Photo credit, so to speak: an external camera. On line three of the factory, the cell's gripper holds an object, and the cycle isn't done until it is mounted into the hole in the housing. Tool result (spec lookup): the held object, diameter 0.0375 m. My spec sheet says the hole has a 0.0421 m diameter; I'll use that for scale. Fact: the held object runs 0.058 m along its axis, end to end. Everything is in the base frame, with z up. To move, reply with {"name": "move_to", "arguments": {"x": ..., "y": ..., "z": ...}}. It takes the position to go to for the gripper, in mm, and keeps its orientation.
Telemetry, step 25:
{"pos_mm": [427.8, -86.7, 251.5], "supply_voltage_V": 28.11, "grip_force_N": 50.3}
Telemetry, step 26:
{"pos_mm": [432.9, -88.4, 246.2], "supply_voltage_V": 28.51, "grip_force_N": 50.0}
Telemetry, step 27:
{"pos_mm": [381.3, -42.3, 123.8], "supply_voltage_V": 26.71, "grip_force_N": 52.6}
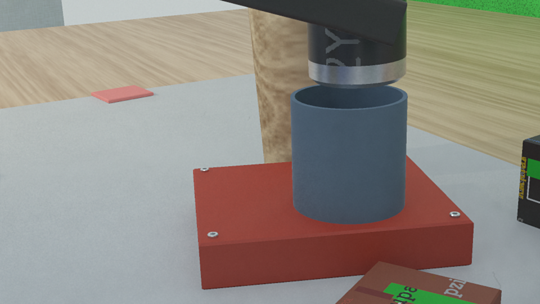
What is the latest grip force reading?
52.6 N
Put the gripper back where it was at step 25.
{"name": "move_to", "arguments": {"x": 427.8, "y": -86.7, "z": 251.5}}
